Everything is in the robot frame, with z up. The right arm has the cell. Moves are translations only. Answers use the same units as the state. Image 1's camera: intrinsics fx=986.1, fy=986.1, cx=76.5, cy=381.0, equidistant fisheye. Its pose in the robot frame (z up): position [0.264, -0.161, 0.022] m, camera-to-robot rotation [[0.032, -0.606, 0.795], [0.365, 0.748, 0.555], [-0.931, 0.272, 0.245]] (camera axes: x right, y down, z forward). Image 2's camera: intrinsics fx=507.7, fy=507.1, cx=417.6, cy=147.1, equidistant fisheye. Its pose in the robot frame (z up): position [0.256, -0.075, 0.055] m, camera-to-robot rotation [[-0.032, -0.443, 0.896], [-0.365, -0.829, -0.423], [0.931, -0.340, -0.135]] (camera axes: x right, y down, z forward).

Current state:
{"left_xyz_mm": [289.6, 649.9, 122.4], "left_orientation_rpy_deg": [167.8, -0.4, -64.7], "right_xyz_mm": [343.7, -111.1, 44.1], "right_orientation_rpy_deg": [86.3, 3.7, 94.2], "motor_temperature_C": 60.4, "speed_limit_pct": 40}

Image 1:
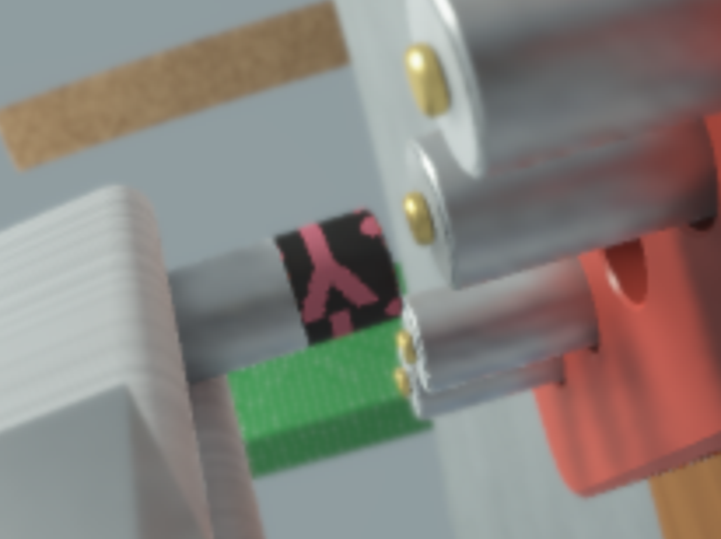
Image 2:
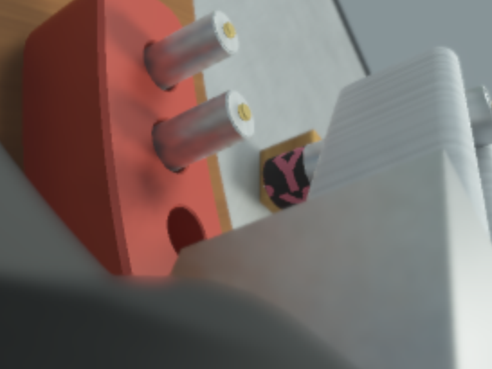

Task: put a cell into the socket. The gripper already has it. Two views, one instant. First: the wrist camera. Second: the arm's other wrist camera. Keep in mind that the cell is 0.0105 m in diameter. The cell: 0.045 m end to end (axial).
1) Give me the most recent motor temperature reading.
60.4 C

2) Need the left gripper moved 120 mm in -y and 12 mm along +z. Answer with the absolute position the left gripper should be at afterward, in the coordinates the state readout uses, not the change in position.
[289.6, 529.9, 134.4]

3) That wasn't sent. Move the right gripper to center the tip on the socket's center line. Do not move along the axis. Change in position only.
[-6.9, -0.4, 0.0]
